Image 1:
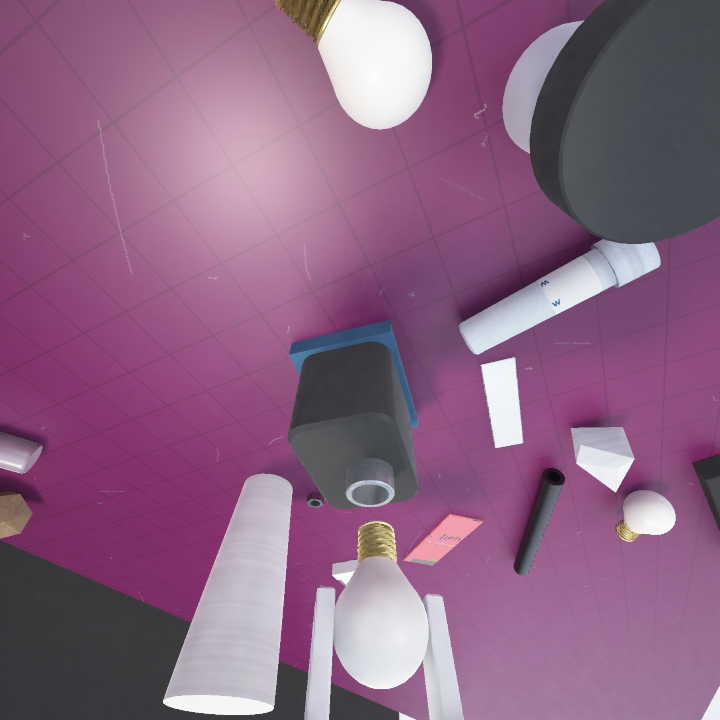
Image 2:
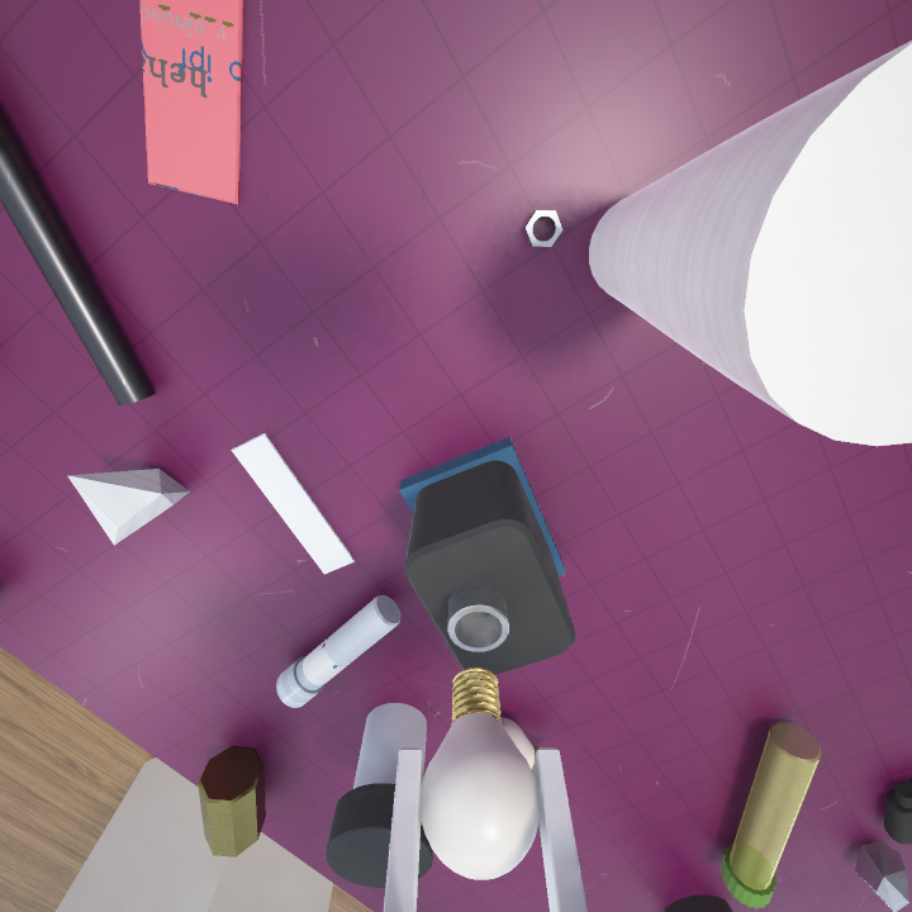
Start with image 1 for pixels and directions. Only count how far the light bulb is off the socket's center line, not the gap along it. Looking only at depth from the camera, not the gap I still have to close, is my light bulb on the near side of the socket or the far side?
It's on the near side.
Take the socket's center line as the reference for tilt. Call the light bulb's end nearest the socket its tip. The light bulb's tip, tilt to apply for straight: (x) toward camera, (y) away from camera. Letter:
x
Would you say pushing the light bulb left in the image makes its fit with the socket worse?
No
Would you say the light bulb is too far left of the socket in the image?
No
